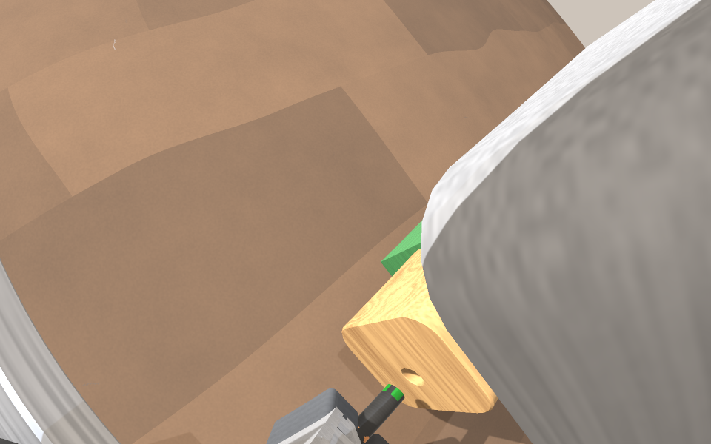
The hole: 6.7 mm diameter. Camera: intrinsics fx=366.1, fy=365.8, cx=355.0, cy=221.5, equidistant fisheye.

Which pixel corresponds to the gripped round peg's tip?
[395, 391]
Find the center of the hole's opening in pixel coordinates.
[412, 377]
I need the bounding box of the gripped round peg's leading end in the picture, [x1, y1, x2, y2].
[386, 384, 404, 399]
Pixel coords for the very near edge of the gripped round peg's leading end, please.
[398, 388]
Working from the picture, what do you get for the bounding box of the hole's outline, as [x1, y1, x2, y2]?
[401, 368, 424, 385]
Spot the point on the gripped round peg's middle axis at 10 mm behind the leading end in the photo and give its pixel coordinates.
[368, 422]
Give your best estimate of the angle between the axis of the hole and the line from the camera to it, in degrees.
66 degrees
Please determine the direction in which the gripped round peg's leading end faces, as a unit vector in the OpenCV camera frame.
[0.65, -0.49, 0.58]
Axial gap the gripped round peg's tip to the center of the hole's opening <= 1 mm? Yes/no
no
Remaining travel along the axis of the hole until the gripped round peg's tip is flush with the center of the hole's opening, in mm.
6.2 mm
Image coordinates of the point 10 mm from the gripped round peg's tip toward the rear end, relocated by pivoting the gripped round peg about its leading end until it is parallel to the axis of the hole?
[369, 423]
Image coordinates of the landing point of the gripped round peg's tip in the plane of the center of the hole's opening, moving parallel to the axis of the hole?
[410, 373]
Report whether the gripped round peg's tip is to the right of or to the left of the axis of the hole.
left
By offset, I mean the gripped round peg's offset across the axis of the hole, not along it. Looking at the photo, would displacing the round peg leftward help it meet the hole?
No
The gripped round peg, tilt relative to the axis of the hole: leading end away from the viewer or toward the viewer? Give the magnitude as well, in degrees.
away, 1 degree
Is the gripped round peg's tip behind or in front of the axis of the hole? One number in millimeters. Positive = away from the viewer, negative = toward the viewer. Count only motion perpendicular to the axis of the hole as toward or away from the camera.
-1.3
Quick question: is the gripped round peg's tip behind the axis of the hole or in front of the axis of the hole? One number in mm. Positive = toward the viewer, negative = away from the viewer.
1.3
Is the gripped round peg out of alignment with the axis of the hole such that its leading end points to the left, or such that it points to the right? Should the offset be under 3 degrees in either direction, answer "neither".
neither
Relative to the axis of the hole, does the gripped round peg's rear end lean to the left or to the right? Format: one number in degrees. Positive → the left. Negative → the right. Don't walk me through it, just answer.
2
